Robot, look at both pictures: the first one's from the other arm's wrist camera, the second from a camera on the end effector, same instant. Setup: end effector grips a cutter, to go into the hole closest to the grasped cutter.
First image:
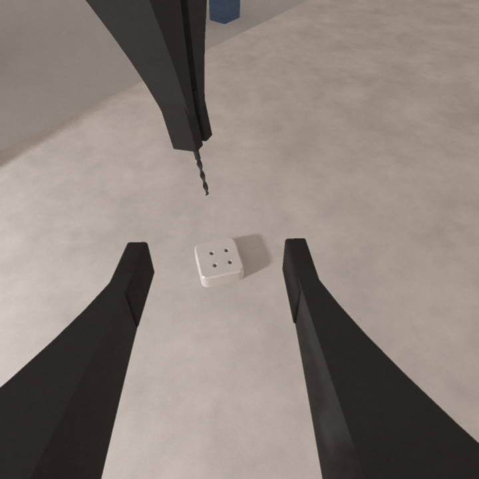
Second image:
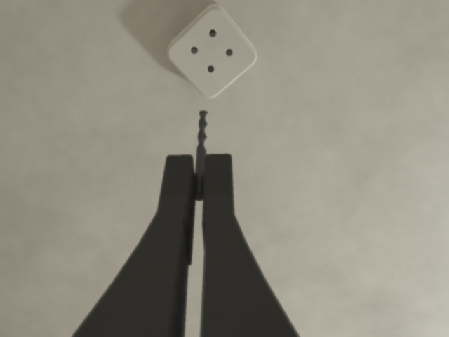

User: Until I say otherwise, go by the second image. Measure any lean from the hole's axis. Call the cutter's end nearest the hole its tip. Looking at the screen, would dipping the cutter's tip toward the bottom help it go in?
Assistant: Yes
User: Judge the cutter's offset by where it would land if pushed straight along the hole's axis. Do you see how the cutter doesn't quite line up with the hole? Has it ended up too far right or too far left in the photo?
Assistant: It's ended up too far left.
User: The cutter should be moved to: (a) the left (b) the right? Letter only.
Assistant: b
